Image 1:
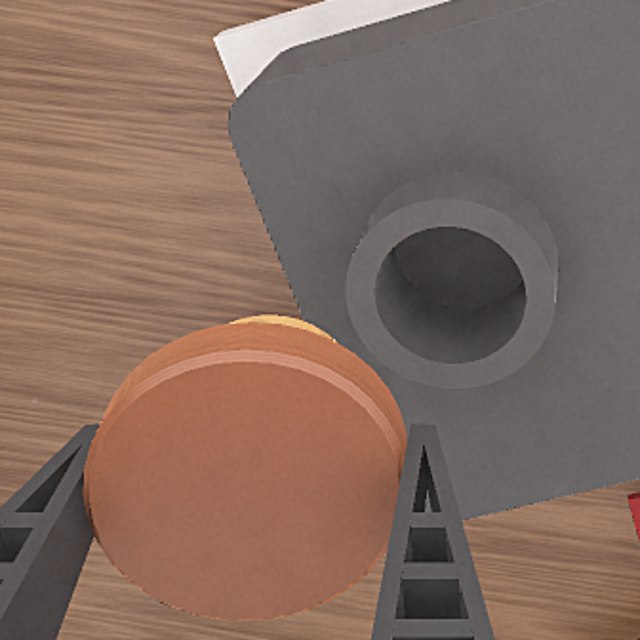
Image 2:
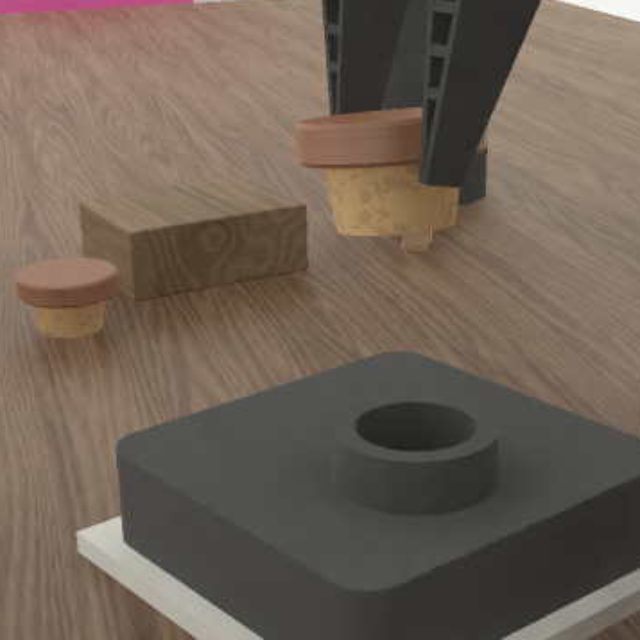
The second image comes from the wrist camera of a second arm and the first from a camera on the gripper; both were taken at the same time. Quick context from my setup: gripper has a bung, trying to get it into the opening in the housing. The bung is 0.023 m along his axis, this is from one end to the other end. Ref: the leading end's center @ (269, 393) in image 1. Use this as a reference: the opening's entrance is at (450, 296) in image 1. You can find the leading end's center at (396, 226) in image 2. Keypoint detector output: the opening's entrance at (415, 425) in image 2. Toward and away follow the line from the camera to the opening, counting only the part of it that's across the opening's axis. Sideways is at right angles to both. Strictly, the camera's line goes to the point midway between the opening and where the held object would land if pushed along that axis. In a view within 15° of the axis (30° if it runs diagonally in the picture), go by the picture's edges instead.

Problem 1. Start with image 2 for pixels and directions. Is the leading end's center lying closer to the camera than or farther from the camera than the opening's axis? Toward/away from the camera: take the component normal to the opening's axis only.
Closer

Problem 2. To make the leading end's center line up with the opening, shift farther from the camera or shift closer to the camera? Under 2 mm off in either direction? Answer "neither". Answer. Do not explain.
Farther

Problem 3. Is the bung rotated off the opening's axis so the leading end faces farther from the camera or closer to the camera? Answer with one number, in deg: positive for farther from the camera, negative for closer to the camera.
-8

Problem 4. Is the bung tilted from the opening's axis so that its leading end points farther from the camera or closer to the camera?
Closer

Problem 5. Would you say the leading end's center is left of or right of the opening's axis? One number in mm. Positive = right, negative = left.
-4.5

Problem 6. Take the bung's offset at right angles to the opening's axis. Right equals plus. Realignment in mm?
4.5 mm
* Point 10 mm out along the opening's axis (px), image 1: (443, 322)
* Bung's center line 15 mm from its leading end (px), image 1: (255, 456)
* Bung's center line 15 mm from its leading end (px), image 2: (391, 154)
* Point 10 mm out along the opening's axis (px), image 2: (415, 387)
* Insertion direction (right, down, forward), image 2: [0.03, 0.92, 0.39]
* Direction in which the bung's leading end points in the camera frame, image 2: [0.08, 0.96, 0.25]
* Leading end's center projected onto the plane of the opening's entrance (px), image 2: (395, 466)
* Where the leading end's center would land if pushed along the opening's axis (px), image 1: (350, 227)
